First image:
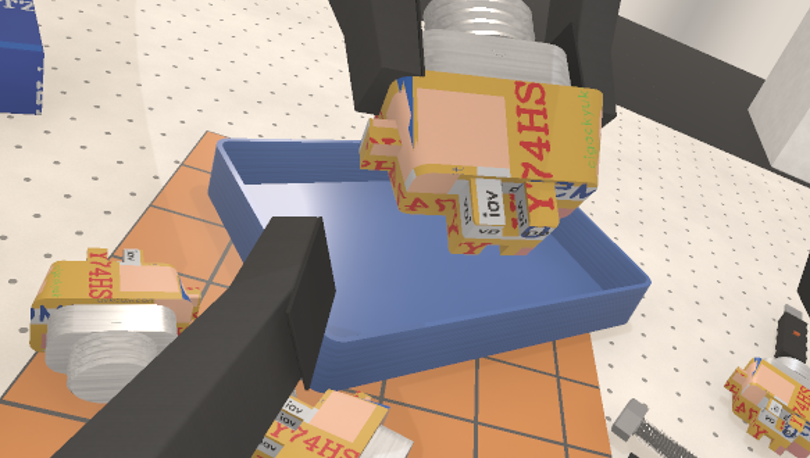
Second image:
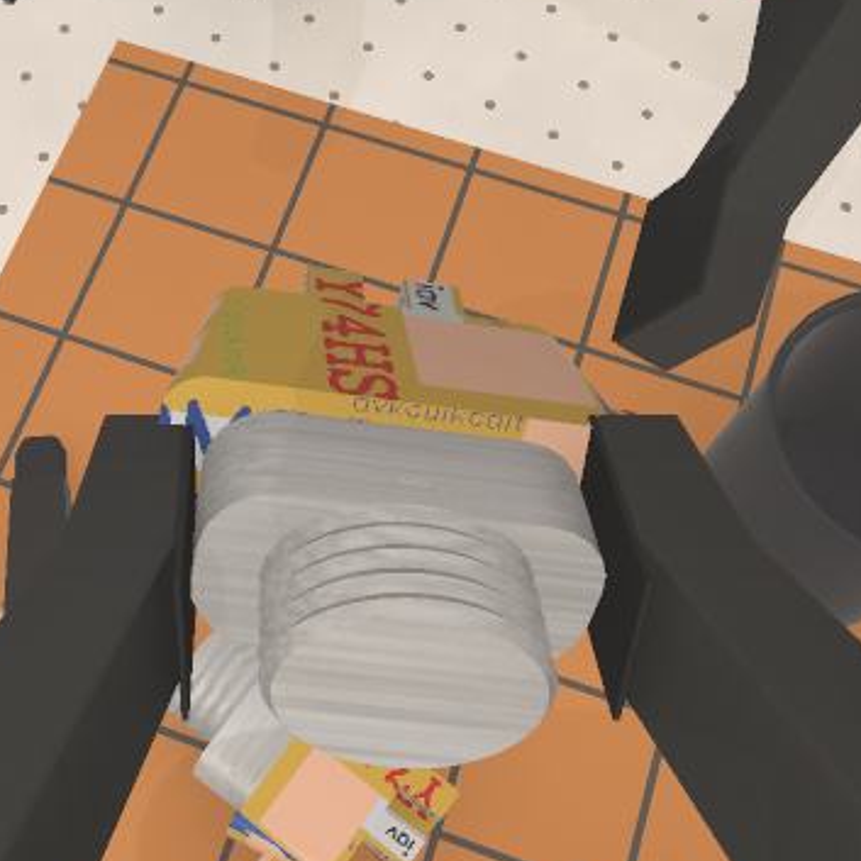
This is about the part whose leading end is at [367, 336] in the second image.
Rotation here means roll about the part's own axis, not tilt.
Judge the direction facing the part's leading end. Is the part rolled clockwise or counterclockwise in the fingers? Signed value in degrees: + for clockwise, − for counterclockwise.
-9
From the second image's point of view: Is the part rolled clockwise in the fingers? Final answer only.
yes
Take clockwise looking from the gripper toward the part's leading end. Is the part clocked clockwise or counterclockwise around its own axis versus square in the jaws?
clockwise
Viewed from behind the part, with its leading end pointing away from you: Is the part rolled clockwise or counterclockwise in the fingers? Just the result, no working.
clockwise
